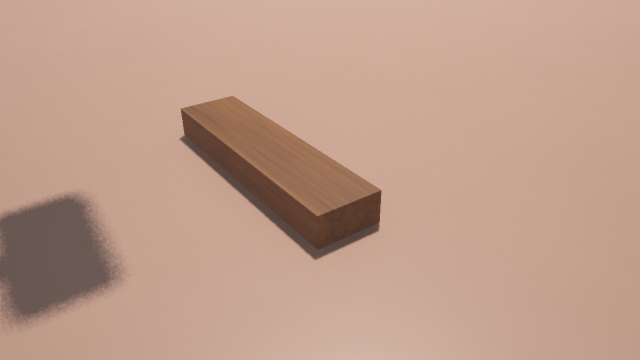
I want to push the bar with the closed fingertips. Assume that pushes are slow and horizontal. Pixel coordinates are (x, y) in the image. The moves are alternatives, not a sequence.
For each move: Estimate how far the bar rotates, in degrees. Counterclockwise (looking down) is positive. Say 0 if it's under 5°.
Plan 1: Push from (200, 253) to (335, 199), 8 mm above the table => 19
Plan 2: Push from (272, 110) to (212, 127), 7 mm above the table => 19
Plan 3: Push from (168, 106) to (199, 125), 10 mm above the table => 0
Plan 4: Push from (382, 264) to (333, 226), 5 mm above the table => 0
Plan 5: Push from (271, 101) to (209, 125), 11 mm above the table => 21
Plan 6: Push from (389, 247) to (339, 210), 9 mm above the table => 0
